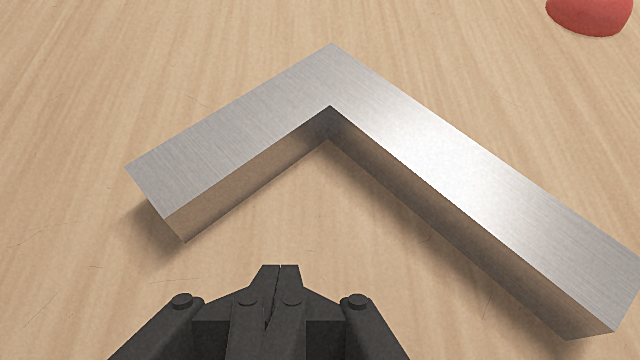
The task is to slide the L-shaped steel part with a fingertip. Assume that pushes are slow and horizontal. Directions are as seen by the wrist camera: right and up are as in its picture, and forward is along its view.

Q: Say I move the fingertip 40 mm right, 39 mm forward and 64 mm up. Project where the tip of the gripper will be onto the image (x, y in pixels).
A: (388, 106)

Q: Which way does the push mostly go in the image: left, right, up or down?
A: up

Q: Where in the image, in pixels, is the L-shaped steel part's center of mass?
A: (363, 161)

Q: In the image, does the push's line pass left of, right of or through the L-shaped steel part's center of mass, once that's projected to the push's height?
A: Through it

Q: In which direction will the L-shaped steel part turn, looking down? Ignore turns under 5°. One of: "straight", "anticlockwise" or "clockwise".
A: straight
